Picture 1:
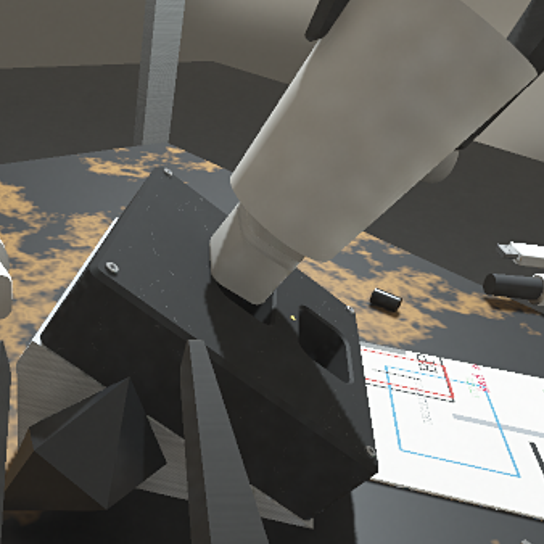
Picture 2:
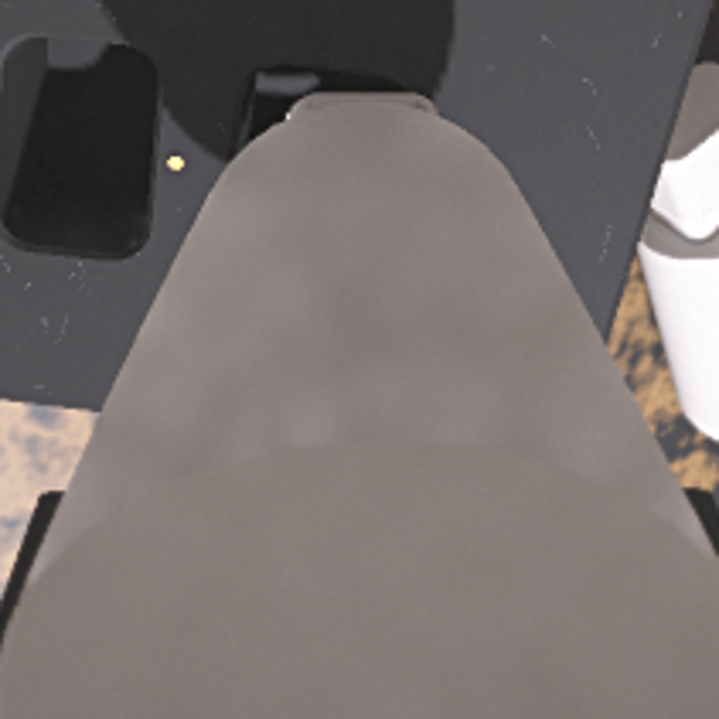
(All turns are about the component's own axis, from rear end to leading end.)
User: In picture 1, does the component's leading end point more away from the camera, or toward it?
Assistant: Away
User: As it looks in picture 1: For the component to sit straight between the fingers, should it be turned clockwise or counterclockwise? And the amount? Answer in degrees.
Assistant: 0 deg
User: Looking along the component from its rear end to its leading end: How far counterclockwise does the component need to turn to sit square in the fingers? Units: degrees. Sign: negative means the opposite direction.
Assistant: 0
